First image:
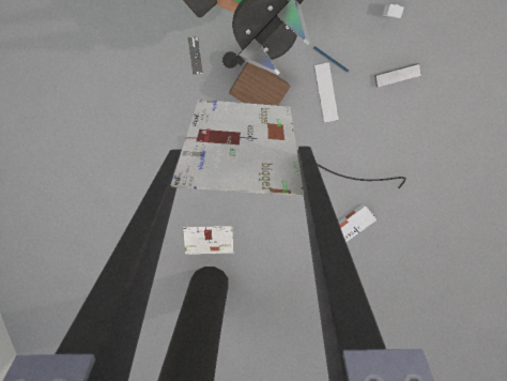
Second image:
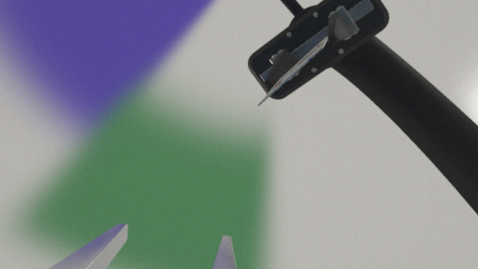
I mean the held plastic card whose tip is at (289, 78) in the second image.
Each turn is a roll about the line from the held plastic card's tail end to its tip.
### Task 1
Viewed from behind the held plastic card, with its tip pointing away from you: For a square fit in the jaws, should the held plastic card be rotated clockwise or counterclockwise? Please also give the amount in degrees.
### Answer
7° counterclockwise
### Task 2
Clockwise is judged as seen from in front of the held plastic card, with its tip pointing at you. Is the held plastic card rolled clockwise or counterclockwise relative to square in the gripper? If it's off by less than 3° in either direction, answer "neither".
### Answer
Counterclockwise
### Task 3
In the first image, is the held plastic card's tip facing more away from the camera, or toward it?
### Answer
Away
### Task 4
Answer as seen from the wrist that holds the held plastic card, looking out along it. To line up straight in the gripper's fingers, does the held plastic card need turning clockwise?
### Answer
No
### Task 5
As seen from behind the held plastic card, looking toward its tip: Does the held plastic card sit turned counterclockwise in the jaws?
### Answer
No
